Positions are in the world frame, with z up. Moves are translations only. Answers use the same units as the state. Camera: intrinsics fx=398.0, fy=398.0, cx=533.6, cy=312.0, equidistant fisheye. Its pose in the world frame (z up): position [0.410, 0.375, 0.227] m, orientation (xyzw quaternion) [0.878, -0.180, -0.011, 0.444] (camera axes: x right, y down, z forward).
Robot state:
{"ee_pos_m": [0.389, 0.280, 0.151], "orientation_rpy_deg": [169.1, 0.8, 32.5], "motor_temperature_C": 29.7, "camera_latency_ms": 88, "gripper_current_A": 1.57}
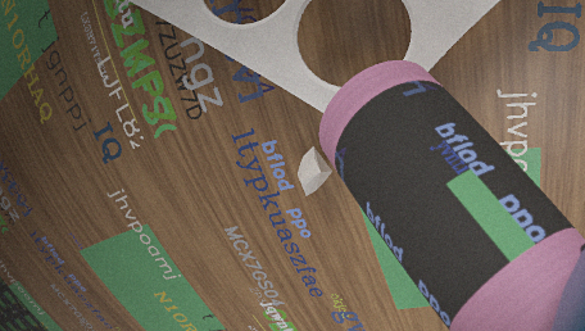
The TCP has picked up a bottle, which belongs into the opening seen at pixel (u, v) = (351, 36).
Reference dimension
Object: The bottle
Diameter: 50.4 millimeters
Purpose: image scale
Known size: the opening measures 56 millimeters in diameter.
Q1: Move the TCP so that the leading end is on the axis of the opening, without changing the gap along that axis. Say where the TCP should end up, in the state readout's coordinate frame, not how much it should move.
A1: [0.383, 0.310, 0.151]
